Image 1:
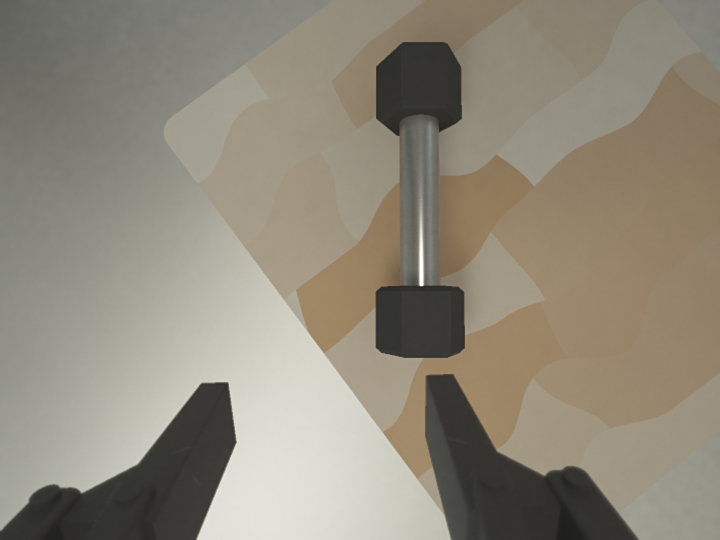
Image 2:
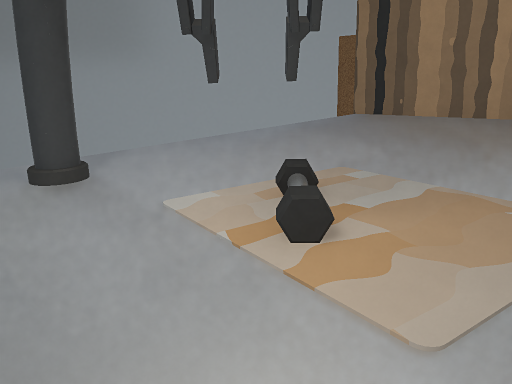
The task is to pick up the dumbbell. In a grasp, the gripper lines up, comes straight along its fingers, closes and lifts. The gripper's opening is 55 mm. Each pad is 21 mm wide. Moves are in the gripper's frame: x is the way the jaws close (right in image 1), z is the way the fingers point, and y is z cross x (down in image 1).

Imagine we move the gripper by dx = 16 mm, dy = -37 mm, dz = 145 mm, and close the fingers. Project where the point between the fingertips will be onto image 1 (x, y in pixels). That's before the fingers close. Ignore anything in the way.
(366, 210)

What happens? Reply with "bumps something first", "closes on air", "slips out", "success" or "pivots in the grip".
bumps something first

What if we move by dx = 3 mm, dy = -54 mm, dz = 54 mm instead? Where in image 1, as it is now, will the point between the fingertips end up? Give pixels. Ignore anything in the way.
(337, 198)

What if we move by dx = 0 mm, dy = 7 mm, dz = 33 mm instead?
(335, 371)
